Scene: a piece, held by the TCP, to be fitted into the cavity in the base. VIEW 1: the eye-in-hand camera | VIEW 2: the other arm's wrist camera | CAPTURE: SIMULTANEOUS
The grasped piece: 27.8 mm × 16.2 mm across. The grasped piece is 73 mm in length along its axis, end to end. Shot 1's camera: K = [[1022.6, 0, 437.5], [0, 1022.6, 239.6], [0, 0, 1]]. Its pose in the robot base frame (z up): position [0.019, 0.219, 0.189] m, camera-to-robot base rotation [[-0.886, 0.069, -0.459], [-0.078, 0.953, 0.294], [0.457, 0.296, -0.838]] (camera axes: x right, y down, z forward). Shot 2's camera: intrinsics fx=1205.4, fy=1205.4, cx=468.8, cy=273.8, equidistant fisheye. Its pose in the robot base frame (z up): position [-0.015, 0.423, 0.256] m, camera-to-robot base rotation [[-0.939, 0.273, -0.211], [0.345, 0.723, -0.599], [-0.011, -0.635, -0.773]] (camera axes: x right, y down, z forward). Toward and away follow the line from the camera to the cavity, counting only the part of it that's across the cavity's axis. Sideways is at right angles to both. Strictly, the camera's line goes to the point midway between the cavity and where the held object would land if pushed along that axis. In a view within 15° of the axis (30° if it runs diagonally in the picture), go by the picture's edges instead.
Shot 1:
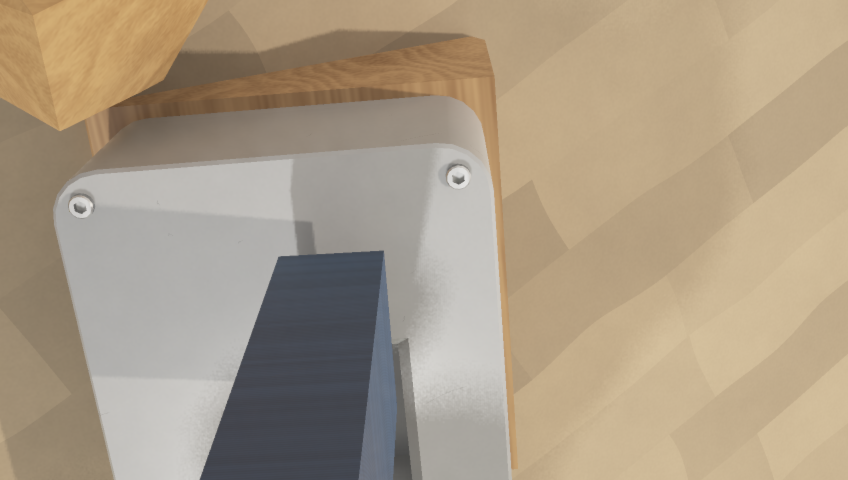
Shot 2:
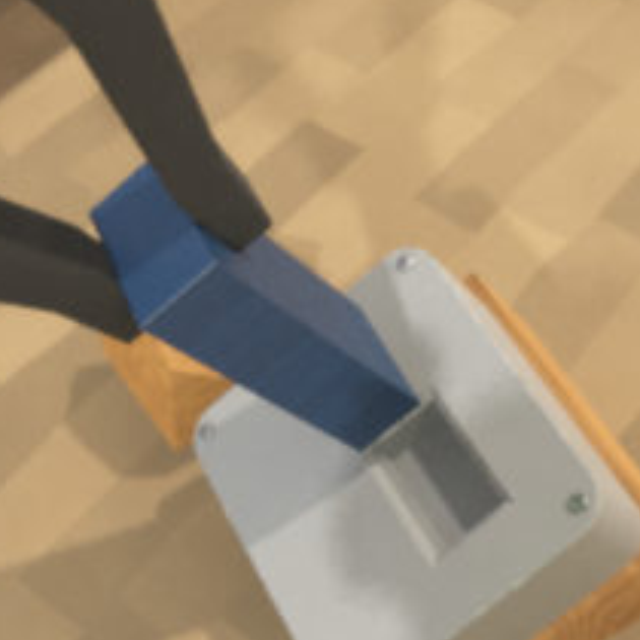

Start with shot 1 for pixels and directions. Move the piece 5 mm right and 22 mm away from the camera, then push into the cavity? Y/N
Yes. It's already straight, so go ahead.
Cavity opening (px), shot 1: (356, 425)
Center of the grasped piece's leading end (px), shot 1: (339, 333)
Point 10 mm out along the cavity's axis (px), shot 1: (352, 458)
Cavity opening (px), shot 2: (431, 473)
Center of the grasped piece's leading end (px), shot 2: (360, 378)
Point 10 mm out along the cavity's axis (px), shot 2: (409, 461)
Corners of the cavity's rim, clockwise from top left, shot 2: (366, 447), (429, 396), (500, 500), (433, 553)
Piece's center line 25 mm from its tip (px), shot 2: (298, 337)
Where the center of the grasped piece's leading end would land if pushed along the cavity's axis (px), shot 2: (381, 392)
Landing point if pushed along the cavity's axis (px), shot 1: (344, 308)
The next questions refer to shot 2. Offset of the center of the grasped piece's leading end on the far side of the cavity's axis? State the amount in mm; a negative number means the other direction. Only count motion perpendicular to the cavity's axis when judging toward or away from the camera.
21
